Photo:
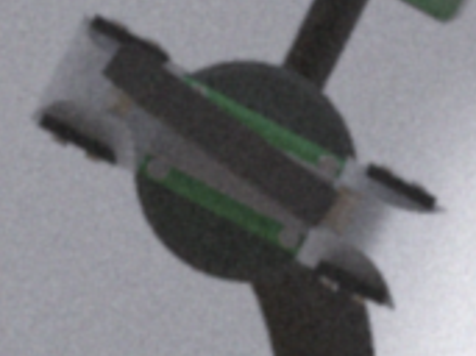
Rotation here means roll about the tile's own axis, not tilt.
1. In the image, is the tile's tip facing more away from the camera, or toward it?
Toward
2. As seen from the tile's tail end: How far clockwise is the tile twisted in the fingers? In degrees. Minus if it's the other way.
-7
